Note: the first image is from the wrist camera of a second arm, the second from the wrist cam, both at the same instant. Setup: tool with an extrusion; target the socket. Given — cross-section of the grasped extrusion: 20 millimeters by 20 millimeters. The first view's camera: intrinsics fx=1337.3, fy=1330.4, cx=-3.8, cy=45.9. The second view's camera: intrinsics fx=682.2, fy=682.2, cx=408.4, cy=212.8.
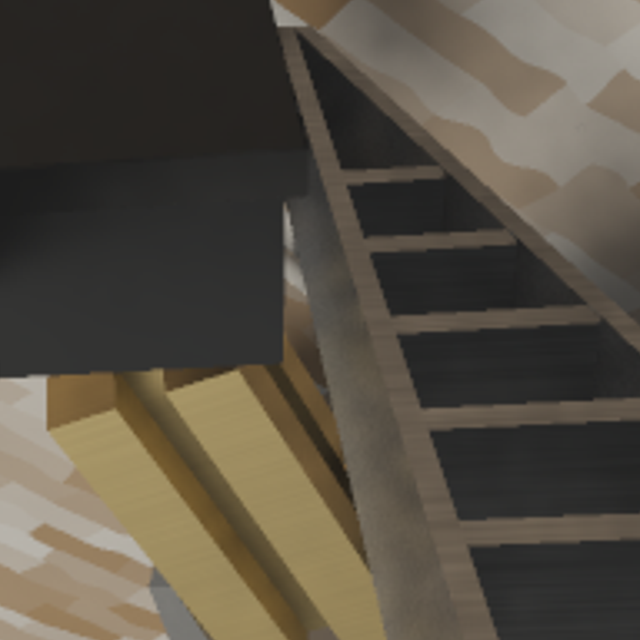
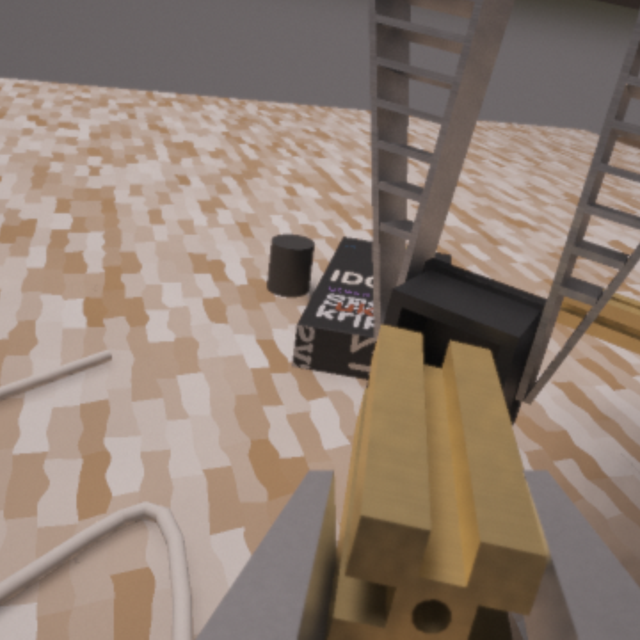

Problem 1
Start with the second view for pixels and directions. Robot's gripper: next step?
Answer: Tilt the extrusion's rear end 21° left and 6° toward the top of the picture, pivoting on its tip. Then push it straight in.
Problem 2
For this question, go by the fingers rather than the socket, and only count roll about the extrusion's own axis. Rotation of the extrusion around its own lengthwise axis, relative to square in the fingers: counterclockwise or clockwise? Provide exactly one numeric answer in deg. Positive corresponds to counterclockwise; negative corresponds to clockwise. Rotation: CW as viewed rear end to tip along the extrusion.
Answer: -14
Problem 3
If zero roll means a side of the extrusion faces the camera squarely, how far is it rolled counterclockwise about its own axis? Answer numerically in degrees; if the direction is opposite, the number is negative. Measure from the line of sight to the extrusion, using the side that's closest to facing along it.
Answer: -16
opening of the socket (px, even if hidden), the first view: [131, 270]
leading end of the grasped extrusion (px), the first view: [135, 323]
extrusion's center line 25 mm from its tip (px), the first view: [232, 463]
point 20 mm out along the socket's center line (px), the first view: [141, 404]
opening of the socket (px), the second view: [435, 374]
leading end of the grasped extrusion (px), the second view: [422, 387]
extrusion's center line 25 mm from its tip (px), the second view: [425, 467]
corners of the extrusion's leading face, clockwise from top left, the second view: [381, 324], [490, 350], [461, 448], [355, 424]
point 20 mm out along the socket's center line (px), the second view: [395, 413]
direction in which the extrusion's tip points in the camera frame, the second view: [0.00, -0.21, 0.98]
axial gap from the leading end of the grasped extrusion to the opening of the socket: 8 mm
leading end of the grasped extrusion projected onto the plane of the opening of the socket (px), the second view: [435, 374]
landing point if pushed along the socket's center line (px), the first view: [131, 270]
